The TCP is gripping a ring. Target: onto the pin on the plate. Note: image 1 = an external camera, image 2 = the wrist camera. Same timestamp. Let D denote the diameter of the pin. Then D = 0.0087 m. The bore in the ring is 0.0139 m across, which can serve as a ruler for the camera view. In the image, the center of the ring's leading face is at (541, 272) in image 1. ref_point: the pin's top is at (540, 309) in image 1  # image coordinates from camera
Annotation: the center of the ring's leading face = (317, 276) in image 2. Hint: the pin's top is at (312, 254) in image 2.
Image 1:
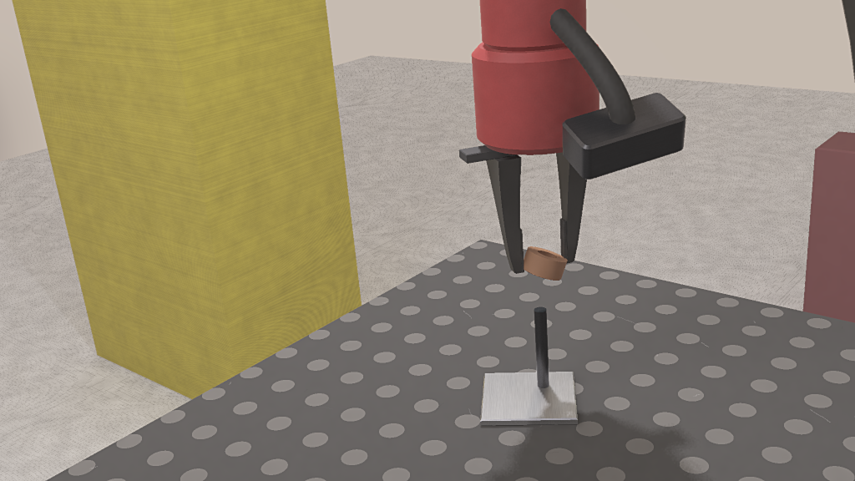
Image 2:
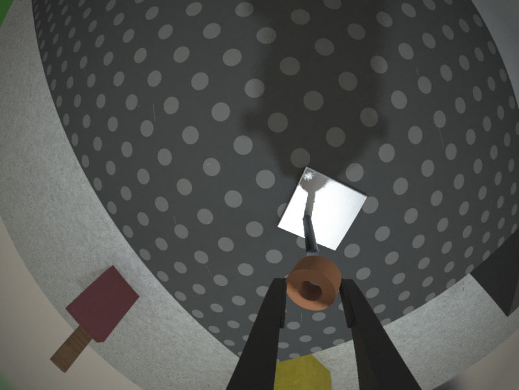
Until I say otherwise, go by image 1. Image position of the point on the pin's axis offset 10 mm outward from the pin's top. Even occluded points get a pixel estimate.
(539, 296)
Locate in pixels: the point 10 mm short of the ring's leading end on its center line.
(545, 259)
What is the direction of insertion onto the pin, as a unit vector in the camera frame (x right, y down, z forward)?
[0.08, 0.93, 0.37]
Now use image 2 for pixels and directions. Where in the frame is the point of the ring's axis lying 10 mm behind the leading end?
(311, 287)
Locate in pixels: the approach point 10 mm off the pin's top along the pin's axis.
(313, 262)
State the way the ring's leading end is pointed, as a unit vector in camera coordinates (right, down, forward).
[0.50, -0.28, 0.82]
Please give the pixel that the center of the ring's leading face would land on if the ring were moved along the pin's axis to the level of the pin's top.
(313, 249)
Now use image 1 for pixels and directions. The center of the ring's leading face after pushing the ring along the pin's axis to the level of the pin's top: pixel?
(542, 312)
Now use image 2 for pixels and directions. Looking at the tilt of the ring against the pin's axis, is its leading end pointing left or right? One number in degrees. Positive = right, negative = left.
22
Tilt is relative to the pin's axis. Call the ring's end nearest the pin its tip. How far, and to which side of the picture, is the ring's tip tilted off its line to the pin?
22° to the right
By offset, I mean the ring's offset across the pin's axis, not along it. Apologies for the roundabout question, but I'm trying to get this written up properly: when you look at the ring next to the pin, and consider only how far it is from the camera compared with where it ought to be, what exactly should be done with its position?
Move it farther from the camera
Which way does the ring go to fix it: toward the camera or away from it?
Away from the camera, 3.9 mm.
